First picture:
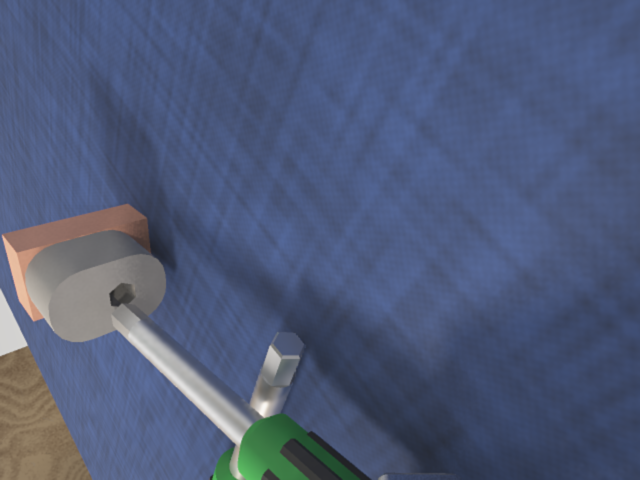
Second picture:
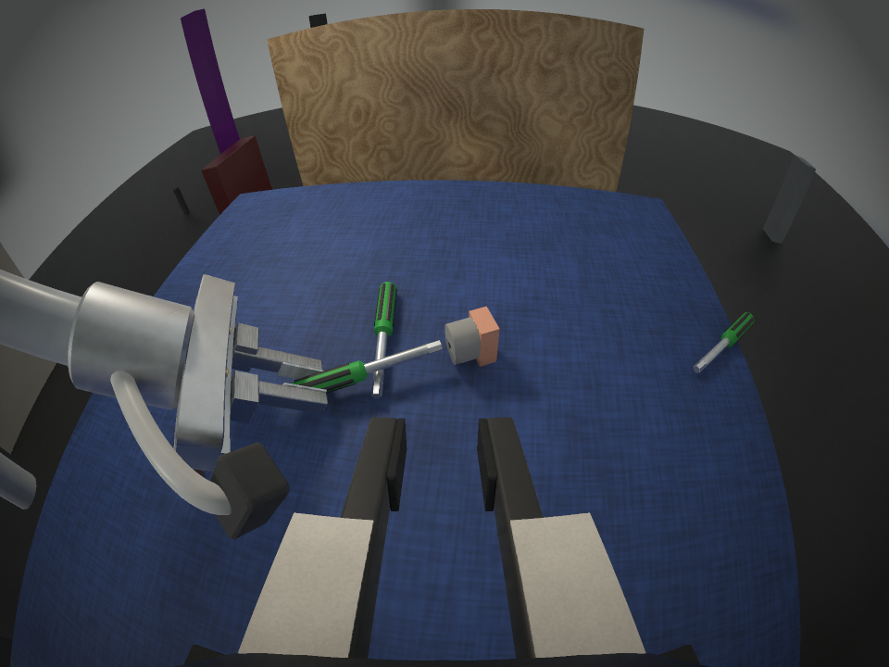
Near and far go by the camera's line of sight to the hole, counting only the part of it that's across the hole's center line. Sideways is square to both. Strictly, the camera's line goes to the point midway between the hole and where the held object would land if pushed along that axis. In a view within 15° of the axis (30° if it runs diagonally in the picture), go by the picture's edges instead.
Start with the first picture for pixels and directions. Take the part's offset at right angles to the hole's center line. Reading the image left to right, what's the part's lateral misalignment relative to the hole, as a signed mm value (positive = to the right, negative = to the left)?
-3.3 mm
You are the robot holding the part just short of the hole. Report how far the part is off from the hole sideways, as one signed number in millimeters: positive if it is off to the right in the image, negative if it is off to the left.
-3.3 mm
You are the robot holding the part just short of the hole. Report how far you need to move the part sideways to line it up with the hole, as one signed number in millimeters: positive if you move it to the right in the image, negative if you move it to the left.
+3.3 mm
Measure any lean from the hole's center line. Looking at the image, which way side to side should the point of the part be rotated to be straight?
Right
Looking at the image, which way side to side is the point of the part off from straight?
Left
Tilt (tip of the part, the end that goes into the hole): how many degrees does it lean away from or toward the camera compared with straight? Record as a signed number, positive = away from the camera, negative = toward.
-2°
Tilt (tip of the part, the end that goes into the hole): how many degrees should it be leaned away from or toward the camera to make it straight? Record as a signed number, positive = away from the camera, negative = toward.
2°
